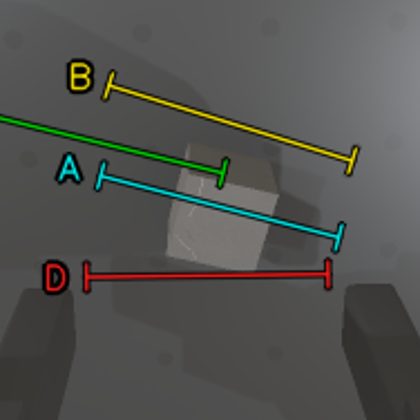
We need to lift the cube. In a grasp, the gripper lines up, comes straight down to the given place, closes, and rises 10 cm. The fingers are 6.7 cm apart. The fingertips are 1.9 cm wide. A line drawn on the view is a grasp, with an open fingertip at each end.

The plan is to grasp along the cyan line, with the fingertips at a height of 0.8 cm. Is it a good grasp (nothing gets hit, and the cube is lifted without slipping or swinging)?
Yes.
